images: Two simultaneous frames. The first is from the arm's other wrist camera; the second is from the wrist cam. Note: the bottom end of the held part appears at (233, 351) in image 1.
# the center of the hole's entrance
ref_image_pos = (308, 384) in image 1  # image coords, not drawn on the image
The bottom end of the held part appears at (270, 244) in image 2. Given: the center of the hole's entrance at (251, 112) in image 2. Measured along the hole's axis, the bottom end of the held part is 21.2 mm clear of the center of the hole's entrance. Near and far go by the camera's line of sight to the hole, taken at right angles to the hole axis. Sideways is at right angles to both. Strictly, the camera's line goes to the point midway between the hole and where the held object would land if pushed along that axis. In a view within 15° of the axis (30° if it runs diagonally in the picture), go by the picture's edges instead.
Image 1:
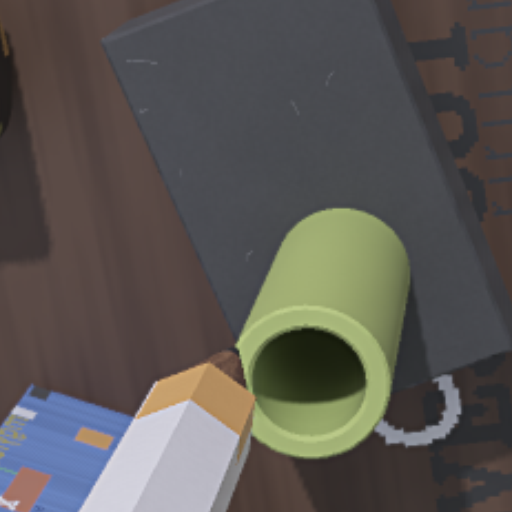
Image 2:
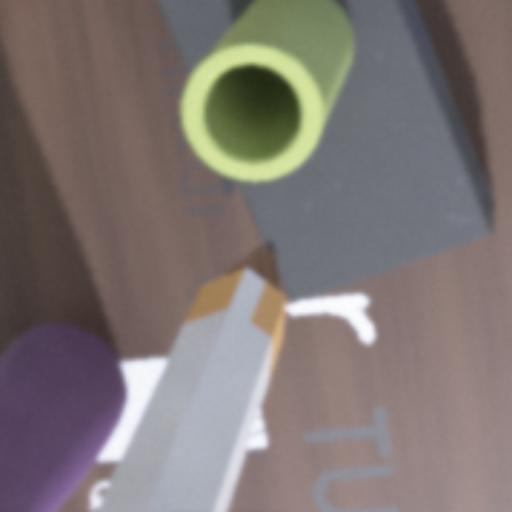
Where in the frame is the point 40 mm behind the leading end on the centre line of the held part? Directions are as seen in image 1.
(165, 493)

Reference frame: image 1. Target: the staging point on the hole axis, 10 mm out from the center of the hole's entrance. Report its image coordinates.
(299, 414)

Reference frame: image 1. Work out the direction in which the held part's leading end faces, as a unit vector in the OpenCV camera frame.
[-0.02, -0.26, 0.96]

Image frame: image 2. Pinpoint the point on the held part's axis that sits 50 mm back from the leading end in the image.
(191, 439)

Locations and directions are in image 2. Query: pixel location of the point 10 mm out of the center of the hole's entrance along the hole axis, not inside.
(238, 131)

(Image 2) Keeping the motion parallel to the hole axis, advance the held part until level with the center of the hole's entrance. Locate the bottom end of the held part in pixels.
(292, 193)

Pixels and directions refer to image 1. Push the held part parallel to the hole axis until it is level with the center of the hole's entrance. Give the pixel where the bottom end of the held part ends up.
(260, 291)

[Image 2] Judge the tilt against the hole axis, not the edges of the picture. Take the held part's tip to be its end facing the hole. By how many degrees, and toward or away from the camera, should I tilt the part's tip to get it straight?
2 degrees, away from the camera.

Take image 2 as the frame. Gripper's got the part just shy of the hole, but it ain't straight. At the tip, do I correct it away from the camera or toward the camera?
Away

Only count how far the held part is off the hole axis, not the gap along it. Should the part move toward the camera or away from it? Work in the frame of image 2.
toward

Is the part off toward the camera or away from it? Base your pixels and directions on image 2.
away

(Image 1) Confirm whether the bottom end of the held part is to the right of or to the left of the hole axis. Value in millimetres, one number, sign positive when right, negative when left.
-8.9

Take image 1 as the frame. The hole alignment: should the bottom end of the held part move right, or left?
Right
